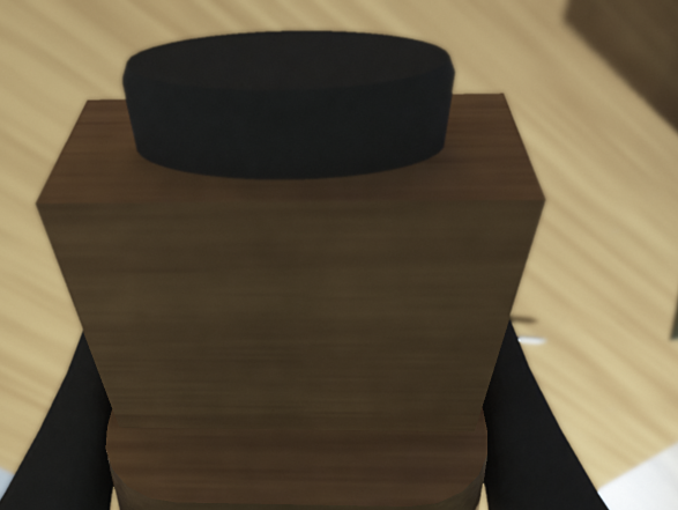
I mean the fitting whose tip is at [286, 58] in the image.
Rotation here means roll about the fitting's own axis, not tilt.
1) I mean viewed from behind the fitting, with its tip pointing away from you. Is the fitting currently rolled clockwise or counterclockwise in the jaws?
counterclockwise
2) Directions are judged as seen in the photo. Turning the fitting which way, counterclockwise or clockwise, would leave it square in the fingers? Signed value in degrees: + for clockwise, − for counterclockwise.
-2
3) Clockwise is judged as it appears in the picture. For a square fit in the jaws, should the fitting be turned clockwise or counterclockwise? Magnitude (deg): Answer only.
2° counterclockwise
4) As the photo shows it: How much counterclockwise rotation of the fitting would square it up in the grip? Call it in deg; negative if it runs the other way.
2
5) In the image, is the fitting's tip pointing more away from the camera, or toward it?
toward
